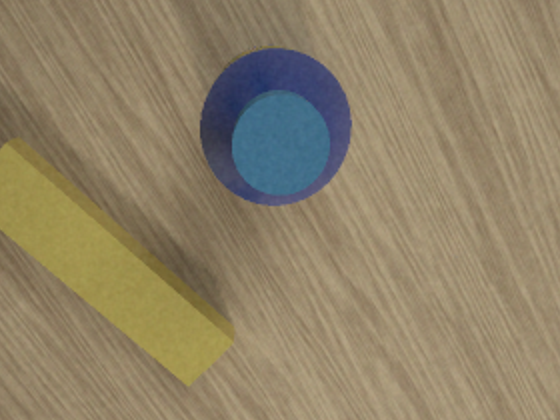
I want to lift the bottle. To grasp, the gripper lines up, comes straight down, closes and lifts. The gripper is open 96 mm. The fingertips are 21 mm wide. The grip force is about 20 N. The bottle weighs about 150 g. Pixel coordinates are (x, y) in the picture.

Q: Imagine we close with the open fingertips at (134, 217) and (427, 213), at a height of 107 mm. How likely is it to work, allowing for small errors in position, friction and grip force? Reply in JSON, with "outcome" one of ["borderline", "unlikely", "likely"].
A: {"outcome": "unlikely"}
